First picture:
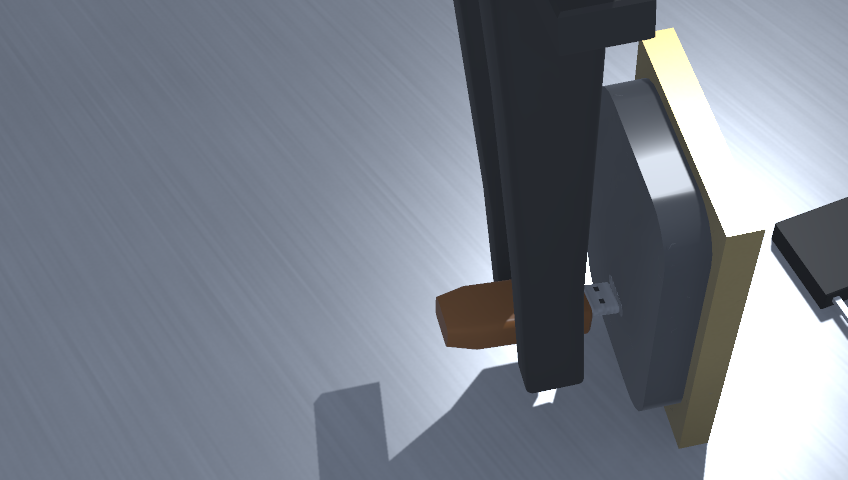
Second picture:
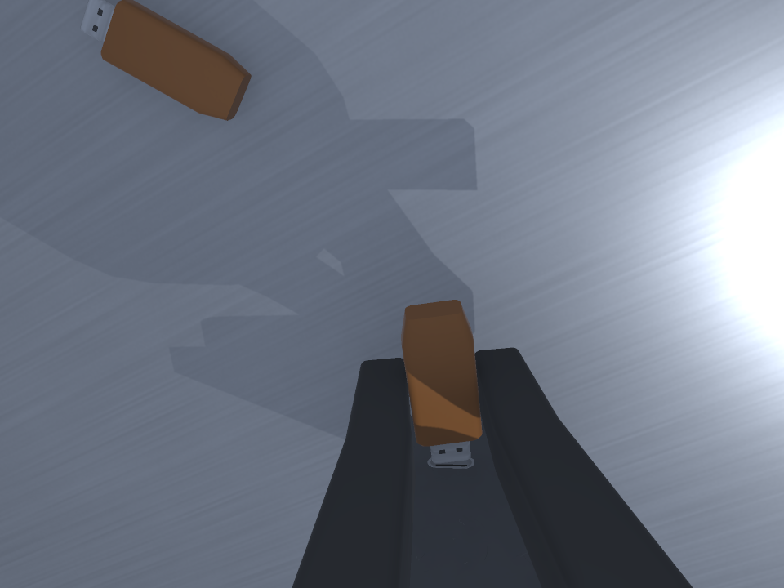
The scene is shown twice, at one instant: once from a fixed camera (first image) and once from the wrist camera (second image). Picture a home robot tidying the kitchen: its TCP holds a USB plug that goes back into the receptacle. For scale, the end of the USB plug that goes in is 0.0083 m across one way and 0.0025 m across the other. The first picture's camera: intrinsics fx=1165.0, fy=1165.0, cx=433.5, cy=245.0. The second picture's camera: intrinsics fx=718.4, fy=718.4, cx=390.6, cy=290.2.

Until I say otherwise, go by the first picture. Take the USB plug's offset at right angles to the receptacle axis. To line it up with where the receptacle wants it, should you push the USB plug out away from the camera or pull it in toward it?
Pull in
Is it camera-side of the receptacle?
No.
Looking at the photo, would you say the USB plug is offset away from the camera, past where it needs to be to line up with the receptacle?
Yes
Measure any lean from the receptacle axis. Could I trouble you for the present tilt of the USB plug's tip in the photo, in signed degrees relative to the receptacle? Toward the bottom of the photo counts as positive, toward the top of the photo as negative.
+3.3°
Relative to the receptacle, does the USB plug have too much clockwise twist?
No.
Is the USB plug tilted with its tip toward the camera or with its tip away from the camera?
It's tilted 7.5° with its tip away from the camera.
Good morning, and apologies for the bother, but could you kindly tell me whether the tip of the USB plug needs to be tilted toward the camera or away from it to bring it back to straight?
Toward
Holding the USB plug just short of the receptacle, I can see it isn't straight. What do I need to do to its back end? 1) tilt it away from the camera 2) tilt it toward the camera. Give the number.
1
